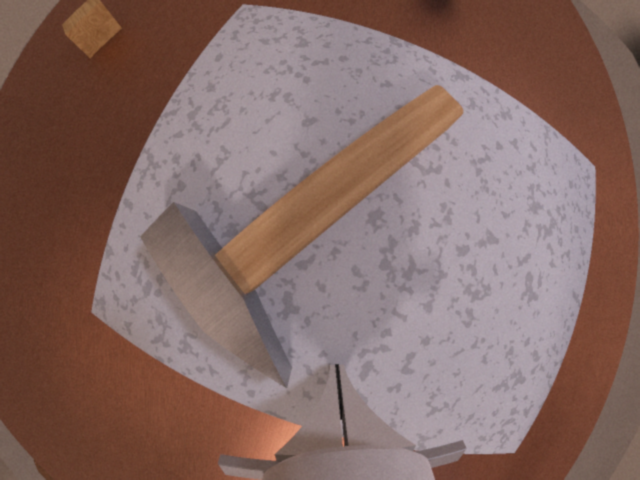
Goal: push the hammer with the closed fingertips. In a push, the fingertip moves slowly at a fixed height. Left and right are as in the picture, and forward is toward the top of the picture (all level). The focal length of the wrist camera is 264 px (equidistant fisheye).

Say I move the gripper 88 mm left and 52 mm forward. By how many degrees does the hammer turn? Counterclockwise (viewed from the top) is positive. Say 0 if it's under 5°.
-55
